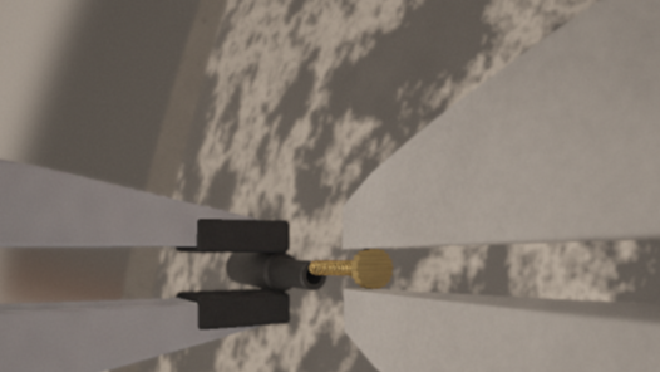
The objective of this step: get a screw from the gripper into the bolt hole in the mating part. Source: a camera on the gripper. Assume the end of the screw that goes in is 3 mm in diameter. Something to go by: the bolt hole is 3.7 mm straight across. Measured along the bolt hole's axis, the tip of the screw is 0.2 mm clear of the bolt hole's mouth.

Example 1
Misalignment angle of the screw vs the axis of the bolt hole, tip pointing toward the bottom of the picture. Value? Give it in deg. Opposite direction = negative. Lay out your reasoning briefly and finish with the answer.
Tip at (315, 267)
20 mm back along its center line: (360, 268)
If it were straight, that would be at (362, 271)
The difference has a component of 2.7 px toward the top of the picture
At about 5.66 px/mm, that's 2.7 / 5.66 = 0.5 mm
Its tail end leans asin(0.5 / 20) = 1° that way, so its tip points toward the bottom of the picture
Answer: 1
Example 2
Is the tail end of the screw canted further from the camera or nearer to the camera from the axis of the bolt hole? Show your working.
If it were straight, the screw would be seen about 25° from end-on
It's seen about 23° from end-on
Its tail end leans 25 - 23 = 2° nearer to the camera, so its tip points further from the camera
Answer: nearer
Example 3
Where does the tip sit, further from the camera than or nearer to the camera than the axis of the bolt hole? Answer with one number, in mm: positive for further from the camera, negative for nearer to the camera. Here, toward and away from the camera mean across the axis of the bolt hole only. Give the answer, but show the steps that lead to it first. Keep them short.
Tip at (315, 267), bolt hole at (314, 275)
Gap along the axis ≈ 0.2 mm
Pushed straight in, it lands at (315, 267)
Its miss has a component of 0.1 px further from the camera
Scale that way ≈ 4.4 px/mm
Offset = 0.1 / 4.4 = 0.0 mm
Answer: 0.0
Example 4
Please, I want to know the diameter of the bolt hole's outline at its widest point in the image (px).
18 px
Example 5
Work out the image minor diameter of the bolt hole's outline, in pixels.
16 px
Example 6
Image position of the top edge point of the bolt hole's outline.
(314, 267)
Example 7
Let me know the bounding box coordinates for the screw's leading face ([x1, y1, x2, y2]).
[309, 260, 321, 274]
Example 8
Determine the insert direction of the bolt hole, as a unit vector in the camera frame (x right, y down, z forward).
[-0.54, -0.01, 0.84]
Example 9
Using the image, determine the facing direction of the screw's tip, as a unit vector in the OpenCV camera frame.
[-0.52, 0.02, 0.86]
